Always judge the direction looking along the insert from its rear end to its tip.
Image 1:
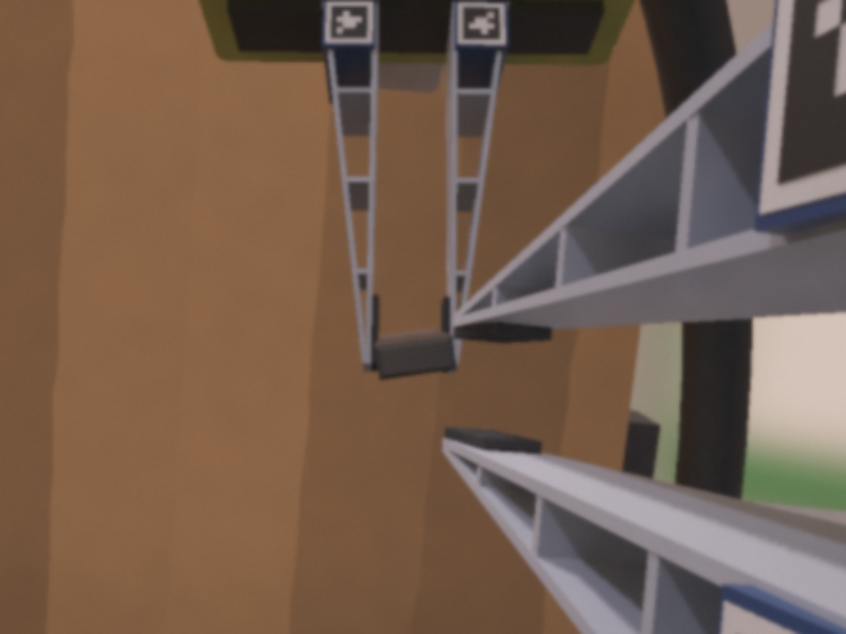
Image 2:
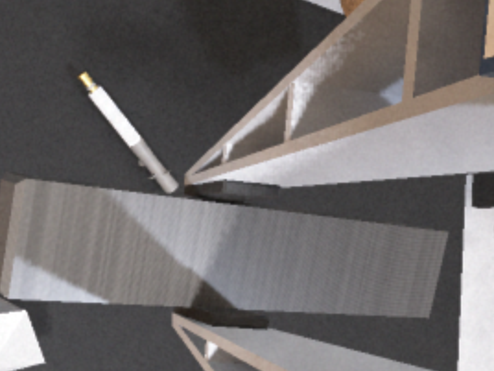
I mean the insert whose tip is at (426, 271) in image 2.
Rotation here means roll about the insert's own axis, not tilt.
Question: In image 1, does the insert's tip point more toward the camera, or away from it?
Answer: toward
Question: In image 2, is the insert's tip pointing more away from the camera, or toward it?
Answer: away
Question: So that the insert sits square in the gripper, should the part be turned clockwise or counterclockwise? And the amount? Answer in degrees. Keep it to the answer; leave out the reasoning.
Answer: counterclockwise, 9°
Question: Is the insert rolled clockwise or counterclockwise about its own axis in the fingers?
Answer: clockwise
